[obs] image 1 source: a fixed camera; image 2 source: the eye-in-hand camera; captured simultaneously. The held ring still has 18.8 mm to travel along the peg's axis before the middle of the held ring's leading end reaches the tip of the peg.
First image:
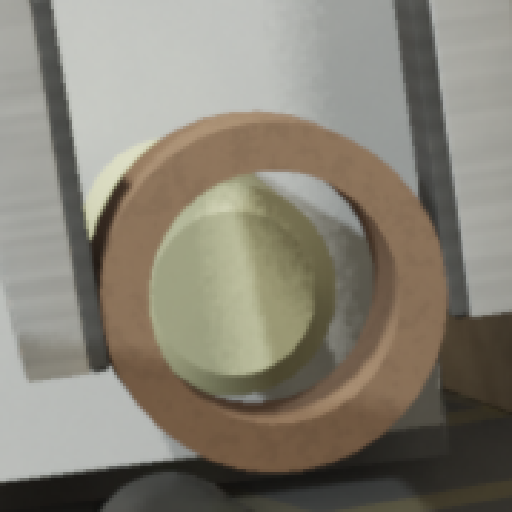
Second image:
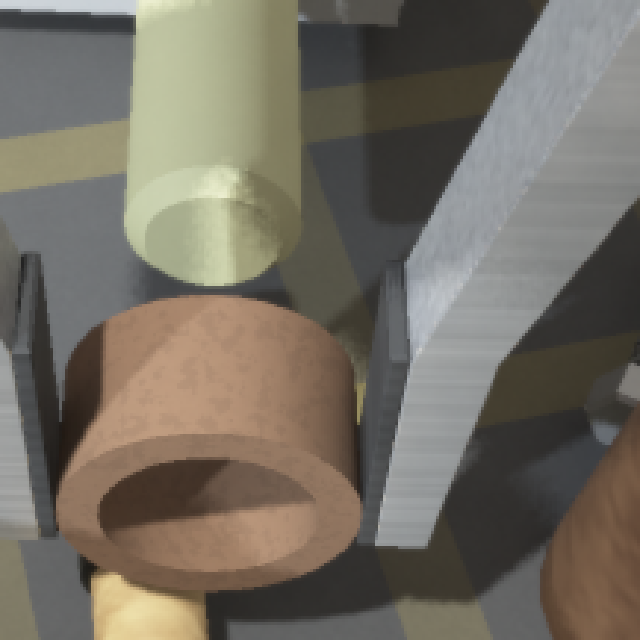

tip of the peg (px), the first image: (234, 293)
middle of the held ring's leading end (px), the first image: (253, 280)
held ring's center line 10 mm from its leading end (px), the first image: (269, 293)
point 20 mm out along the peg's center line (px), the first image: (261, 321)
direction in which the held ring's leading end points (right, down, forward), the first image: [-0.19, -0.24, 0.95]
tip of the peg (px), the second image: (212, 242)
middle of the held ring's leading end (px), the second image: (210, 384)
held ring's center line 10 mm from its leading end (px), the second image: (209, 478)
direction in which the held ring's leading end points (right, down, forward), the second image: [0.00, -0.84, 0.54]
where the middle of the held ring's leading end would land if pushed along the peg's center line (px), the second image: (213, 222)
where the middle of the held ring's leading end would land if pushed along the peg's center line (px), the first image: (228, 256)
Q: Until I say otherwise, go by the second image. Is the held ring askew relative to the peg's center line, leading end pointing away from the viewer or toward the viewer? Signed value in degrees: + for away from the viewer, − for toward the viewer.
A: 1
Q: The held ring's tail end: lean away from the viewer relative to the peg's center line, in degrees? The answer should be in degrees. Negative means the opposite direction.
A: -1
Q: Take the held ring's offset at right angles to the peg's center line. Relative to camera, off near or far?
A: Near
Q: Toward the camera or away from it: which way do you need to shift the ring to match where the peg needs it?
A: Away
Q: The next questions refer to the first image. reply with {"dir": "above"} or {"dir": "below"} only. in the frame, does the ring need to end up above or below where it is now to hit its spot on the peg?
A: {"dir": "below"}
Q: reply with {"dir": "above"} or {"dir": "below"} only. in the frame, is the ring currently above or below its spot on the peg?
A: {"dir": "above"}
